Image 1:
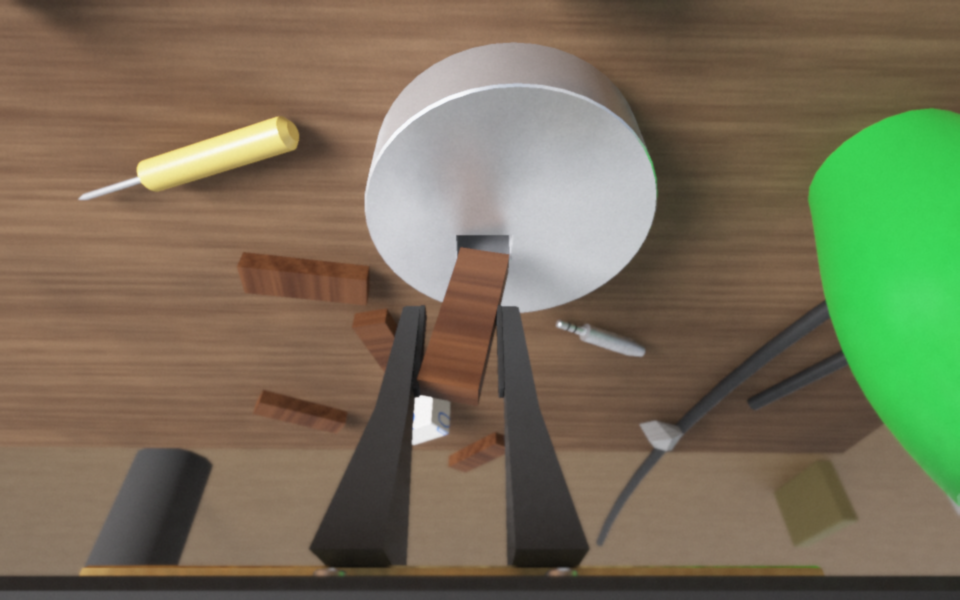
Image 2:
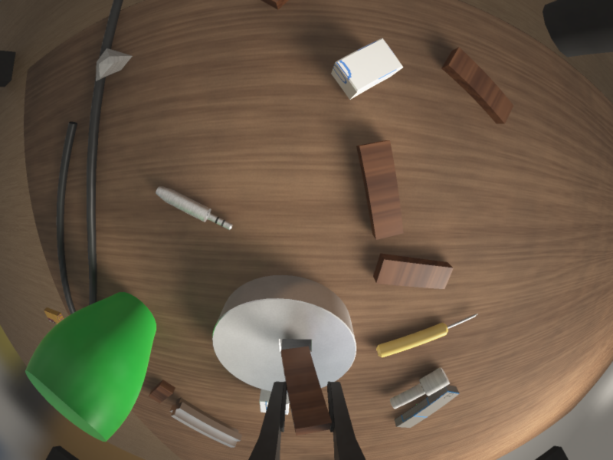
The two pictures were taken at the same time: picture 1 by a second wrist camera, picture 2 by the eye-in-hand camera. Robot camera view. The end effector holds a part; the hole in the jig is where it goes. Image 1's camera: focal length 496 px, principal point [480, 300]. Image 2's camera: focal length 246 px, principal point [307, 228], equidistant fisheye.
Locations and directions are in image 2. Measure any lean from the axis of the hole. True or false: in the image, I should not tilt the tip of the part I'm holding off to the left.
True
